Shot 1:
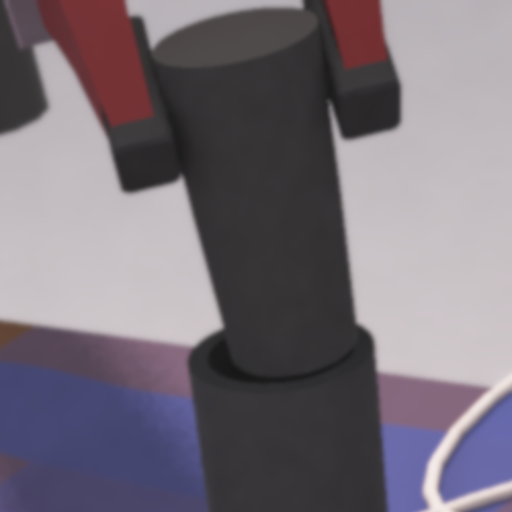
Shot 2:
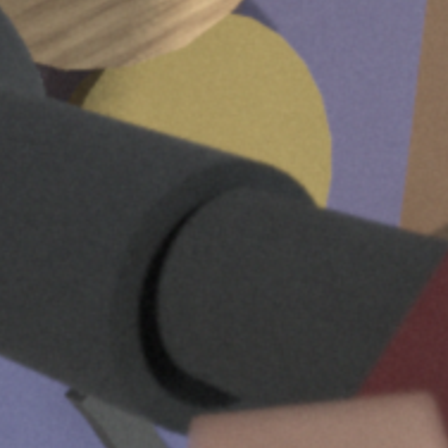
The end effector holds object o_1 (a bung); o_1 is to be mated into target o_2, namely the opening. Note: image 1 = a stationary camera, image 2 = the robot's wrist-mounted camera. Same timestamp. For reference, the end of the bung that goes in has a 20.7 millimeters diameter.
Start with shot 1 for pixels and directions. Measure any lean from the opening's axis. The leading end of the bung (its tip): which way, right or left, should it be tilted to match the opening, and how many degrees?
Left, 4°
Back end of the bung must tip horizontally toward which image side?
Right
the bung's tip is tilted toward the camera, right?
no
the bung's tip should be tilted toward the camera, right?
yes
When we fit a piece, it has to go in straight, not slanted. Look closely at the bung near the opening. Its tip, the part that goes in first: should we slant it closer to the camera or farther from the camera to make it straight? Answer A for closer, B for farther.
A
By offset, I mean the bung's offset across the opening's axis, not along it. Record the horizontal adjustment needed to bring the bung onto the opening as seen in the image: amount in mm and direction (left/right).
2.1 mm left
